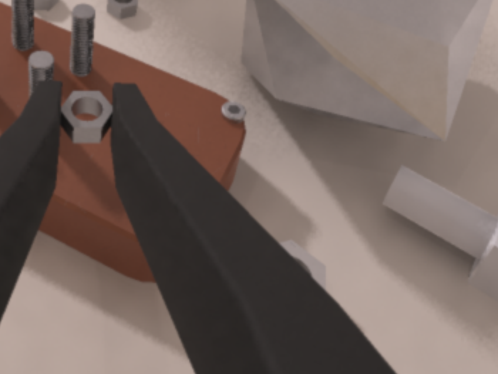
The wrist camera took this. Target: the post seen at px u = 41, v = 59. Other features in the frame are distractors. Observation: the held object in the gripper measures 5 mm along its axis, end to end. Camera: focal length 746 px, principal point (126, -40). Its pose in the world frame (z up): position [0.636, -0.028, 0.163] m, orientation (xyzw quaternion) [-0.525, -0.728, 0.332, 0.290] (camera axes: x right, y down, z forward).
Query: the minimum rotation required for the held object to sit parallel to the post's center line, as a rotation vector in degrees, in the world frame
[0, 0, 0]

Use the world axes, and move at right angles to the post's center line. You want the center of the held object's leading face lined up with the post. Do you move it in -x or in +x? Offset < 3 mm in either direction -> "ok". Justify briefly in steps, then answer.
Move right ≈ -10.3 mm, along [-0.32, 0.95, 0.00]
Move away from the camera ≈ 20.7 mm, along [-0.95, -0.32, 0.00]
x: -10.3 × -0.32 + 20.7 × -0.95 = -16.4 mm
Answer: -x

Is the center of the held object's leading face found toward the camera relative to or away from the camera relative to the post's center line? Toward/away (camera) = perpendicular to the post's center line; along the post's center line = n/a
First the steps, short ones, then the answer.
Bottom at (86, 125), post at (41, 59)
Gap along the axis ≈ 1.9 mm
Pushed straight on, it lands at (85, 130)
Its miss has a component of 70.8 px toward the camera
Scale that way ≈ 3.42 px/mm
Offset = 70.8 / 3.42 = 20.7 mm
Answer: Toward

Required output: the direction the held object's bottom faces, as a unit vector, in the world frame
[0.00, 0.00, -1.00]

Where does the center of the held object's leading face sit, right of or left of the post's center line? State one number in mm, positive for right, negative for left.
10.3

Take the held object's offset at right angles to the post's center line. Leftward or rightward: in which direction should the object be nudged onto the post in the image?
Leftward

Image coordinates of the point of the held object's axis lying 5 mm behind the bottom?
(87, 109)

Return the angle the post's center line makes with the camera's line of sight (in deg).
44°

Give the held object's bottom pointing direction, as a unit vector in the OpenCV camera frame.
[-0.07, 0.79, 0.61]

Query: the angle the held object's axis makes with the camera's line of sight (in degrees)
40°

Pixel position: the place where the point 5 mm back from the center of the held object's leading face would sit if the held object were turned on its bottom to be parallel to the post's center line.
(87, 109)
